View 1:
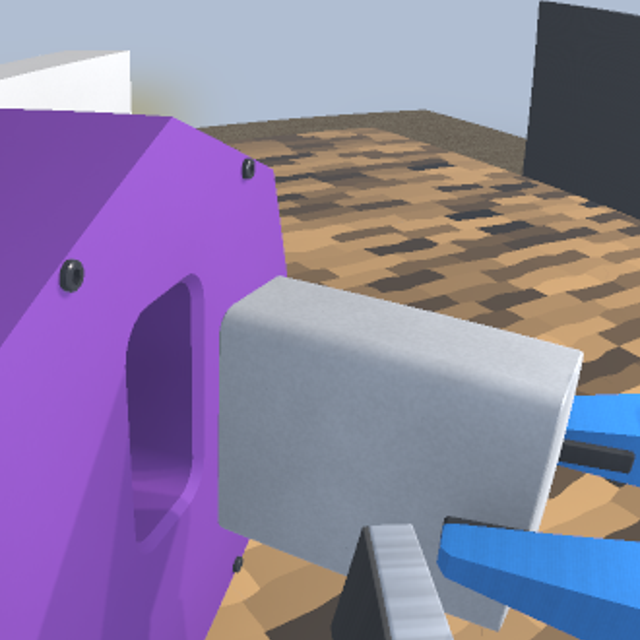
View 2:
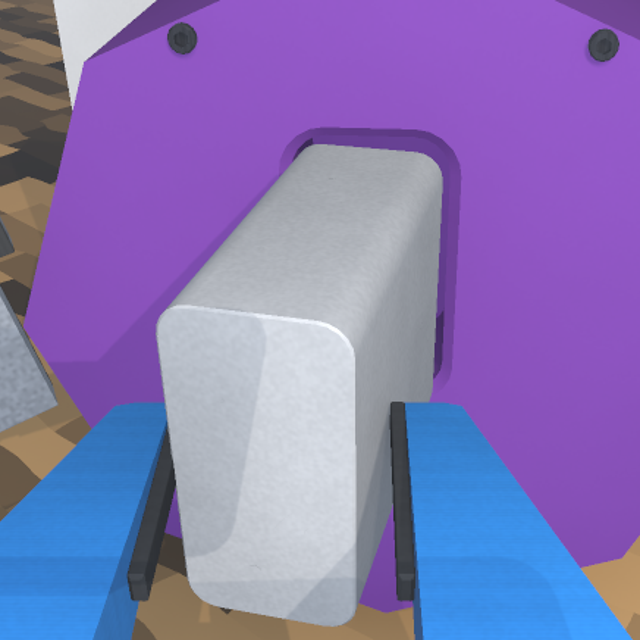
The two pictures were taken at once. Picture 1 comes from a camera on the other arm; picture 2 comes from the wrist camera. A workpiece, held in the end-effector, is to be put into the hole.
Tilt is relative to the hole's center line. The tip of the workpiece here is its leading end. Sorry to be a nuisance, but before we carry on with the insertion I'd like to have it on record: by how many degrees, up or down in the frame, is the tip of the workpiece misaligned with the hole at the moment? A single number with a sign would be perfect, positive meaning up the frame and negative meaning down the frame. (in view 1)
+4°
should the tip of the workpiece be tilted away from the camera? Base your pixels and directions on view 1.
no
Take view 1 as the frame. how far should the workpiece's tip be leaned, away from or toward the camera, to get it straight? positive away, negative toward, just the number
-7°
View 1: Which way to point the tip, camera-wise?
Toward the camera.
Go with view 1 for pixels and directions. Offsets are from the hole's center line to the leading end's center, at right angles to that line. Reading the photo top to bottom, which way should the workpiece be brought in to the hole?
Toward the bottom
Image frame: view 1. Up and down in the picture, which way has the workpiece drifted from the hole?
Up
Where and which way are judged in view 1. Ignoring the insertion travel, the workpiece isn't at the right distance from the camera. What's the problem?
It's too close to the camera.
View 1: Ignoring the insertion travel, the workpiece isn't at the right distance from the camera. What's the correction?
Move it farther from the camera.
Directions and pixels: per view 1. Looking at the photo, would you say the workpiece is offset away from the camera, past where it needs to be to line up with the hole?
No
